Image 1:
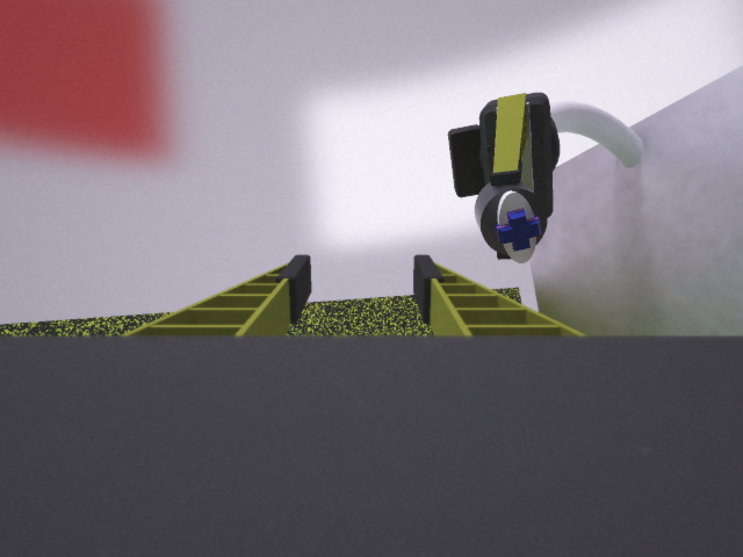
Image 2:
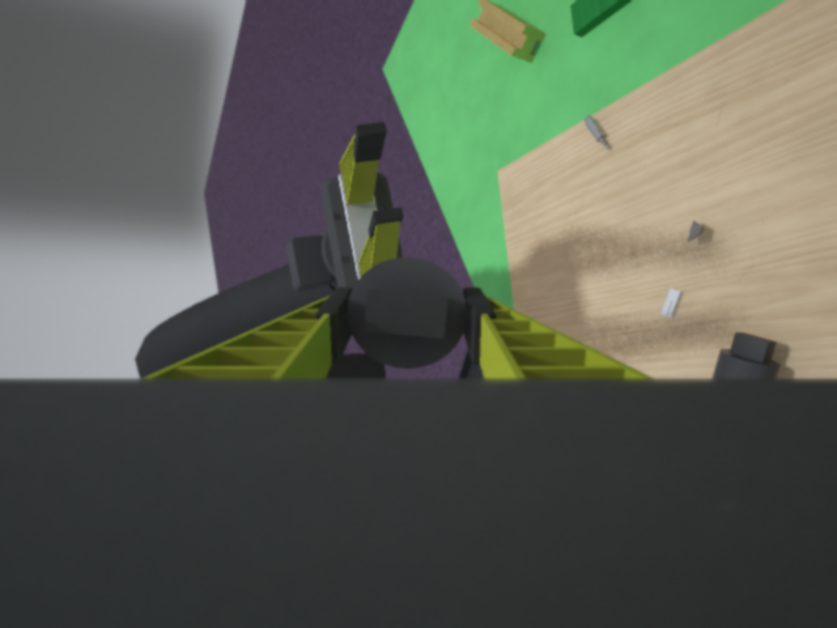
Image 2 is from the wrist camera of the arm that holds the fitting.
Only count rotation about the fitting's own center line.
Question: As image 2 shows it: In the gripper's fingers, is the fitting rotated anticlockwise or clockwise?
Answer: Clockwise
